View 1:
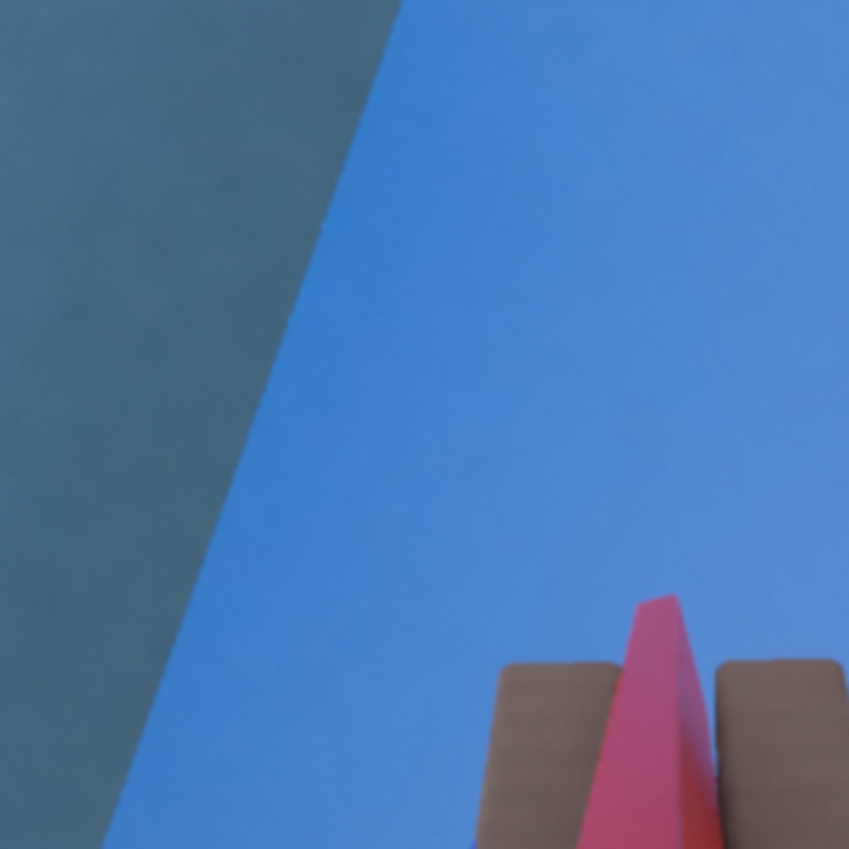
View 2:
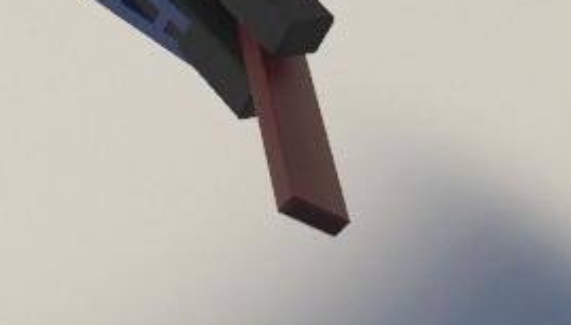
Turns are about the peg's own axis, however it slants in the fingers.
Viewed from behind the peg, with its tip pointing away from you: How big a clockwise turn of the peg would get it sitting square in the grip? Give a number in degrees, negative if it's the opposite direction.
13
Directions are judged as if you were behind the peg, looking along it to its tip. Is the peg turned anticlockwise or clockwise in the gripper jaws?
anticlockwise
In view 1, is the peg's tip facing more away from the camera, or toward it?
away
